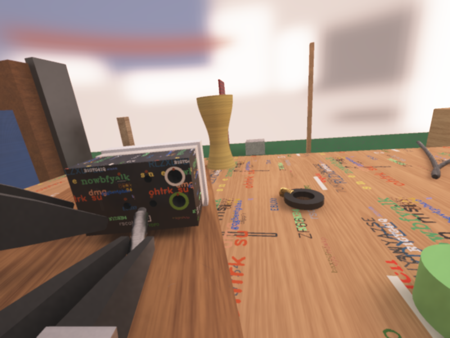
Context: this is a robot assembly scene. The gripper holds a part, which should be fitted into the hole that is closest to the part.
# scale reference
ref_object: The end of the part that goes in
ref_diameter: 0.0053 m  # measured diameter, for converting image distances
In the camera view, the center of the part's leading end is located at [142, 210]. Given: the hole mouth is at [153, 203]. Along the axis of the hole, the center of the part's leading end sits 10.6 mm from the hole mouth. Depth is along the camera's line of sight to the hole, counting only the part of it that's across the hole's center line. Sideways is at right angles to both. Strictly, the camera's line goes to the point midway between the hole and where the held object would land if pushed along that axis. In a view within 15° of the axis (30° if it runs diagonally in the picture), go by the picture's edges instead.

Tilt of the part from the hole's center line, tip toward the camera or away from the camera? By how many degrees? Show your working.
Tip at [142, 210]
20 mm back along its center line: [139, 232]
If it were straight, that would be at [129, 226]
The difference has a component of 2.0 px away from the camera
At about 1.46 px/mm, that's 2.0 / 1.46 = 1.4 mm
Its back end leans asin(1.4 / 20) = 4° that way, so its tip points toward the camera
So: toward, 4°

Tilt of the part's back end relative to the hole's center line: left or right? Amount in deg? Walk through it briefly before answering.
Tip at [142, 210]
20 mm back along its center line: [139, 232]
If it were straight, that would be at [129, 226]
The difference has a component of 11.7 px right
At about 1.72 px/mm, that's 11.7 / 1.72 = 6.8 mm
Its back end leans asin(6.8 / 20) = 20° that way, so its tip points left
So: right, 20°

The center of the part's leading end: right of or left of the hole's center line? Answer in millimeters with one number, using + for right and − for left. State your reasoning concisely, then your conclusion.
Tip at [142, 210], hole at [153, 203]
Gap along the axis ≈ 10.6 mm
Pushed straight in, it lands at [147, 203]
Its miss has a component of 4.6 px left
Scale that way ≈ 1.39 px/mm
Offset = 4.6 / 1.39 = 3.3 mm
So: -3.3

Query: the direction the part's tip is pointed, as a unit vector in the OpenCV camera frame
[-0.25, -0.52, 0.82]
